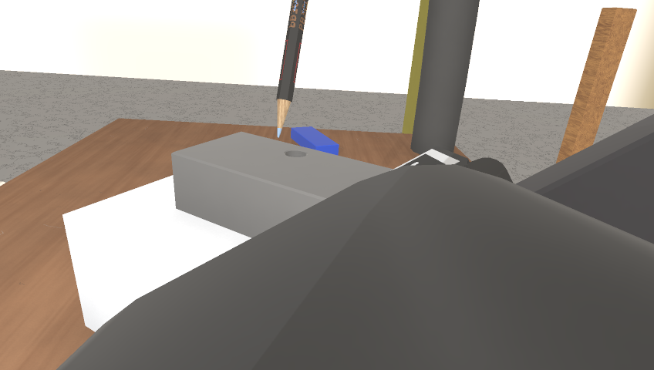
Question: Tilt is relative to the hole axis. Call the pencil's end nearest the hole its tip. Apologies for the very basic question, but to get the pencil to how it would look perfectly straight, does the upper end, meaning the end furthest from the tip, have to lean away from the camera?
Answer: No
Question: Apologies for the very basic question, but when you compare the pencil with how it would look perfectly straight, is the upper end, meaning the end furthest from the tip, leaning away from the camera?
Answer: Yes
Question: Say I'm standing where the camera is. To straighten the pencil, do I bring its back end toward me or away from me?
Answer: Toward
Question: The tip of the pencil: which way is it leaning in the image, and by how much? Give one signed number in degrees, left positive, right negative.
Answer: 7°
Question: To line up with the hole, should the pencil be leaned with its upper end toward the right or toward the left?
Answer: Its upper end should be leaned toward the left.
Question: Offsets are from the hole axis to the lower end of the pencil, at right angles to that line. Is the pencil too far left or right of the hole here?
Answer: left
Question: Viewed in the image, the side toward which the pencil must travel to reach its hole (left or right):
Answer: Right
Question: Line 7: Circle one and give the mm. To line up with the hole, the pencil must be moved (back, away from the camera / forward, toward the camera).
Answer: Back, away from the camera, 4 mm
